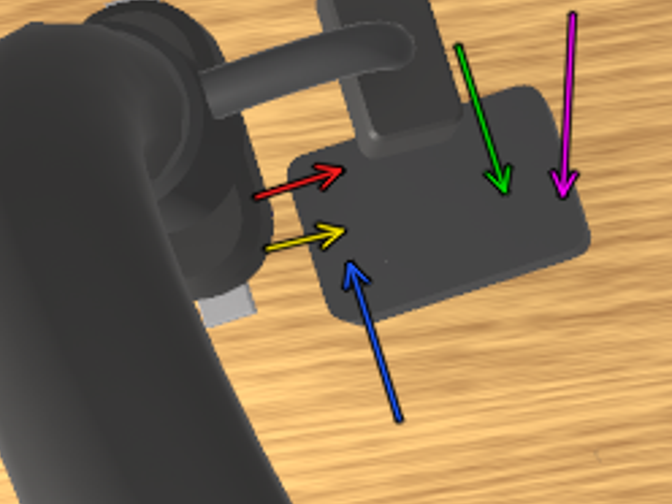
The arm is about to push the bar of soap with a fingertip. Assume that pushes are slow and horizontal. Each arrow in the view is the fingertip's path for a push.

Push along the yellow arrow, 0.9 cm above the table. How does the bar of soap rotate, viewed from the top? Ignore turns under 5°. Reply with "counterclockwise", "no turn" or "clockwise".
no turn
